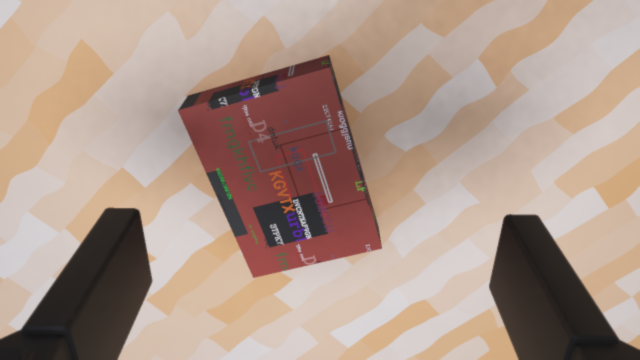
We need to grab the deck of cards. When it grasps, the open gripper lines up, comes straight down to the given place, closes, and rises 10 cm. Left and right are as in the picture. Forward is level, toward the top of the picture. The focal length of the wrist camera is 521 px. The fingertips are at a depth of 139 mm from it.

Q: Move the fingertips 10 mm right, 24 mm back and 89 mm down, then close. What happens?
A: A finger hits the deck of cards on the way in.

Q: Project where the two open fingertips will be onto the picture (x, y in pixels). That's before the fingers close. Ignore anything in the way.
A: (239, 171) and (451, 174)

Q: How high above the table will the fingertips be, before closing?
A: 6 mm
